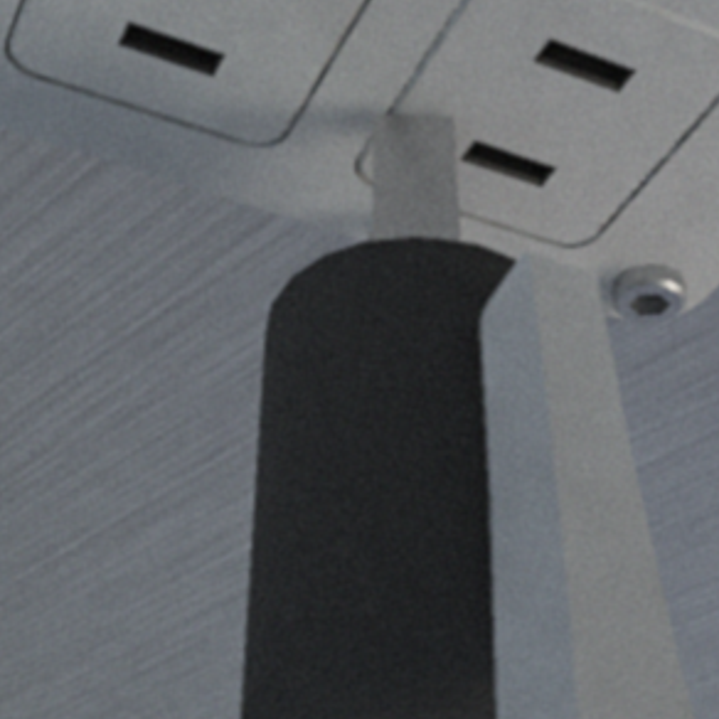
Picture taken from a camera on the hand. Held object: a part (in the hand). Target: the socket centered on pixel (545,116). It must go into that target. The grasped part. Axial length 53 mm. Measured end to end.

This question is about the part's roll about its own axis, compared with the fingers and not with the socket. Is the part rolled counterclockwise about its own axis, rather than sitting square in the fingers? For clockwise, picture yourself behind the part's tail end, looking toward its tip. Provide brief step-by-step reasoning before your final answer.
Across its tip, its midline runs from [370, 178] to [447, 180]
Square in the fingers, that would run from [373, 167] to [443, 191]
So it's rolled about 22° counterclockwise
So: Yes
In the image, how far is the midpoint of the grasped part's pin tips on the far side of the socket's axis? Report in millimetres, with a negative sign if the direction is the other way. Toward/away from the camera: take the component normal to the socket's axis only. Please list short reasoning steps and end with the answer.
Tip at [408, 179], socket at [545, 116]
Gap along the axis ≈ 1.2 mm
Pushed straight in, it lands at [409, 168]
Its miss has a component of 54.2 px farther from the camera
Scale that way ≈ 8.33 px/mm
Offset = 54.2 / 8.33 = 6.5 mm
So: 6.5
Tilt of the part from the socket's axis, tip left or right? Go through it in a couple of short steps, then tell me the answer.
Tip at [408, 179]
30 mm back along its center line: [416, 473]
If it were straight, that would be at [392, 504]
The difference has a component of 25.3 px right
At about 14.52 px/mm, that's 25.3 / 14.52 = 1.7 mm
Its tail end leans asin(1.7 / 30) = 3° that way, so its tip points left
So: Left
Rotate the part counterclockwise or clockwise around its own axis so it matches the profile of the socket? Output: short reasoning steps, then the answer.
Across its tip, its midline runs from [370, 178] to [447, 180]
Matched to the socket, that would run from [373, 167] to [443, 191]
So it's rolled about 22° counterclockwise
So: Clockwise
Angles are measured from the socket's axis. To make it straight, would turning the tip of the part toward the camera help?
Yes
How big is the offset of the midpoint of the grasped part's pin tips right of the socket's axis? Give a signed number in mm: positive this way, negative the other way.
-10.9
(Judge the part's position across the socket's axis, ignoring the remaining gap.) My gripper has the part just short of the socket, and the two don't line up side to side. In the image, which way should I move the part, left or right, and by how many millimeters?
Right, 10.9 mm
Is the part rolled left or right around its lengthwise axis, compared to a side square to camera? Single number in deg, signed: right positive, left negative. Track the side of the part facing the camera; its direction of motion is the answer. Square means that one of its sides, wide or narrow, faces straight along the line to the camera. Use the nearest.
4
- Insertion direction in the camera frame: [0.00, -0.78, 0.63]
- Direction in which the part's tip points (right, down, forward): [-0.06, -0.69, 0.72]
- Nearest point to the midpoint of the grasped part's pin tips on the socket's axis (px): [545, 127]
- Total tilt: 8 deg
